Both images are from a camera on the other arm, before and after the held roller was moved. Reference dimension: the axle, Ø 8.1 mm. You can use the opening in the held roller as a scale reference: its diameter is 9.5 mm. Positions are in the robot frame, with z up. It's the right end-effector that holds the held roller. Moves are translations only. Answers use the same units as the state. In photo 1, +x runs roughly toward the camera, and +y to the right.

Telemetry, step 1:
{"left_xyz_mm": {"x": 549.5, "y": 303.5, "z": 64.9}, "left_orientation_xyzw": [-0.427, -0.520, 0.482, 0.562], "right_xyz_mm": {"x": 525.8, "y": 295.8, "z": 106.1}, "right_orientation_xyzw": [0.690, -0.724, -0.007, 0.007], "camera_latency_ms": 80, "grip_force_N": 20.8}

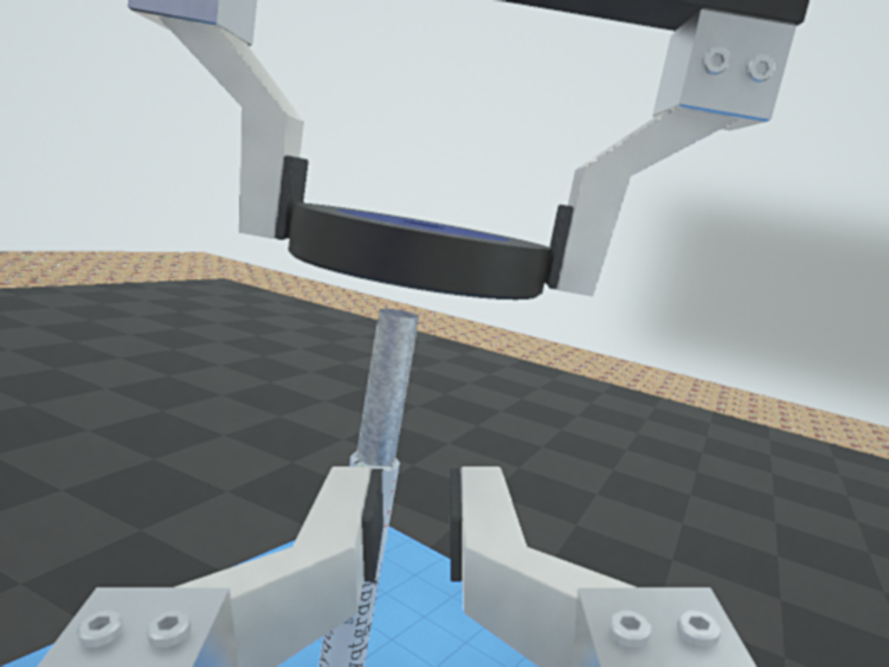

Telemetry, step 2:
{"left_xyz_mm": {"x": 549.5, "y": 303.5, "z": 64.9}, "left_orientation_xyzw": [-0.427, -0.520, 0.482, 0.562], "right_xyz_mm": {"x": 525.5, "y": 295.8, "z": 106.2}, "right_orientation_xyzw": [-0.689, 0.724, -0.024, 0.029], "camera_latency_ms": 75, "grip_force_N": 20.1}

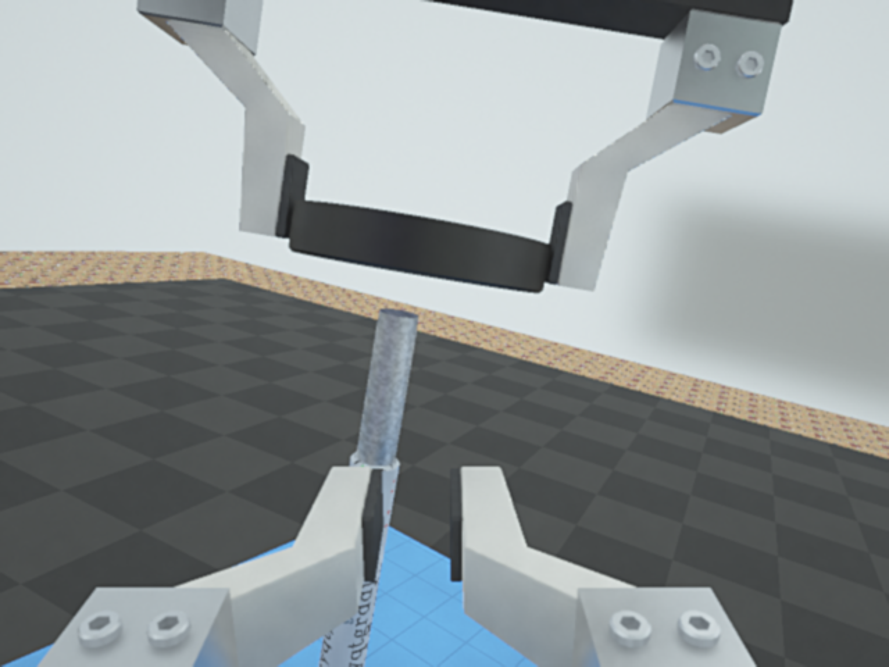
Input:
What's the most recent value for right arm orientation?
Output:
[-0.689, 0.724, -0.024, 0.029]
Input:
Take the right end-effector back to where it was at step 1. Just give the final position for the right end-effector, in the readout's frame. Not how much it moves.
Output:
{"x": 525.8, "y": 295.8, "z": 106.1}
